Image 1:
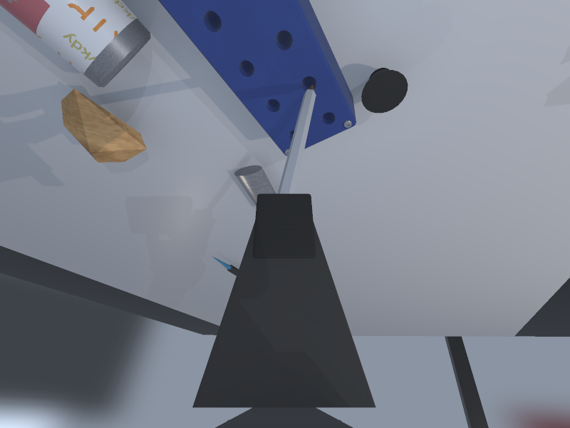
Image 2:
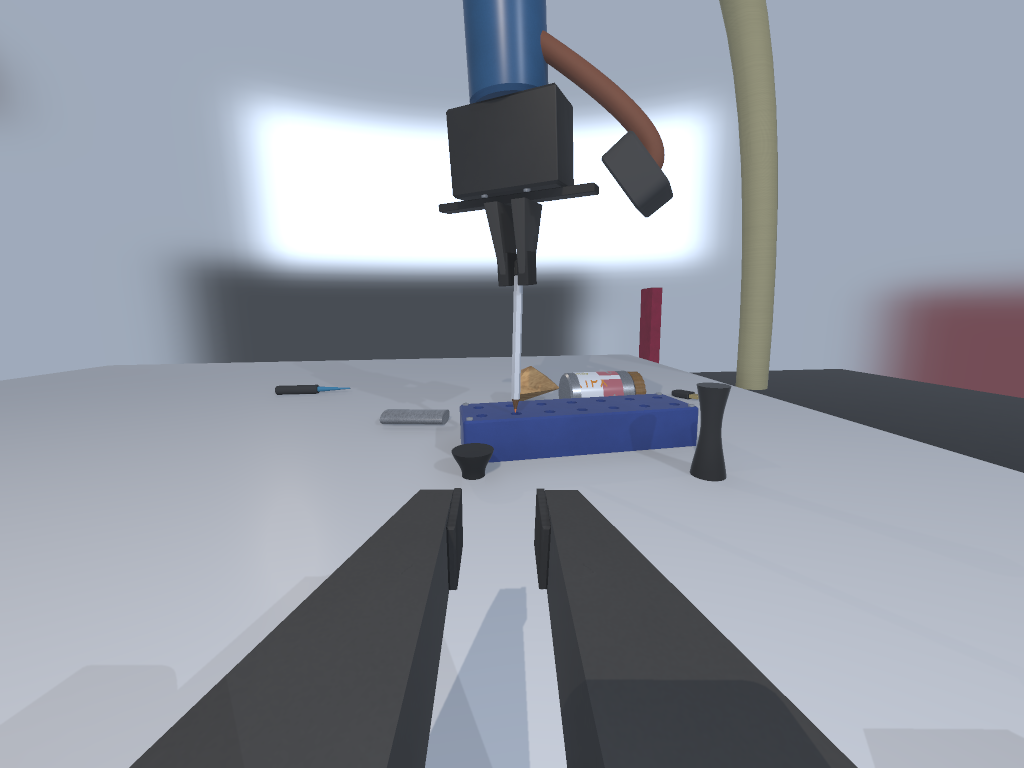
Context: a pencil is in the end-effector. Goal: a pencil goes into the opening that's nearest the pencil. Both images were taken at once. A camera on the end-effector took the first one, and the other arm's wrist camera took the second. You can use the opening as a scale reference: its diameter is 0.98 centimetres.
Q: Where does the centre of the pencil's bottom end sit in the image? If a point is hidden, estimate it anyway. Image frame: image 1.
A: (312, 85)

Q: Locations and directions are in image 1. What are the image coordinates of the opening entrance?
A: (309, 84)

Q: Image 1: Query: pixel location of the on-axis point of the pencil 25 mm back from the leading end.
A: (307, 107)

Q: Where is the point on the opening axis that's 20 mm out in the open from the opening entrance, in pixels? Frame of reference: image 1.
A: (307, 100)

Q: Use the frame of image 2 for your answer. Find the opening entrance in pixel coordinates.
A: (516, 413)

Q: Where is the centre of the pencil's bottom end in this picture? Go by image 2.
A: (515, 412)

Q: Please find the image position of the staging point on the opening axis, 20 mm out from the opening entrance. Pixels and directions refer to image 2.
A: (516, 389)

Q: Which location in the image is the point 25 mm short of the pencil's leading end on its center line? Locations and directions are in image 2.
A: (516, 382)

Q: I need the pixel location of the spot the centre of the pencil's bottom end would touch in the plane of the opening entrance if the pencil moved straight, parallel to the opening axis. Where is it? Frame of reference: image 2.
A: (515, 414)

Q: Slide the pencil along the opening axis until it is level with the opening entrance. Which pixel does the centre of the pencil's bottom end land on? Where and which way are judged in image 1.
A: (312, 84)

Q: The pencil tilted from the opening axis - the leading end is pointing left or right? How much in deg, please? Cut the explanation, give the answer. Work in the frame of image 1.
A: 6 degrees right

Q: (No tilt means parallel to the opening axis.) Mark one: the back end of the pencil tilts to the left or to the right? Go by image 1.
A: left

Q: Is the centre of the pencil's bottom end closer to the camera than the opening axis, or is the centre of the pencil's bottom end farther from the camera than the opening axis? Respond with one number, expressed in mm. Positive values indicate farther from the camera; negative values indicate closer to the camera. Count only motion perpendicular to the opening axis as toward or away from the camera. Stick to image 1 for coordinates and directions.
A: 0

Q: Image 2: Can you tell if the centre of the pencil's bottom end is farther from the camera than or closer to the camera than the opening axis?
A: closer

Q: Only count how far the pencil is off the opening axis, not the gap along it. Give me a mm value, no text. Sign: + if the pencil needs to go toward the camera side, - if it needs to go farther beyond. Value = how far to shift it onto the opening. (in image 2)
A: -2
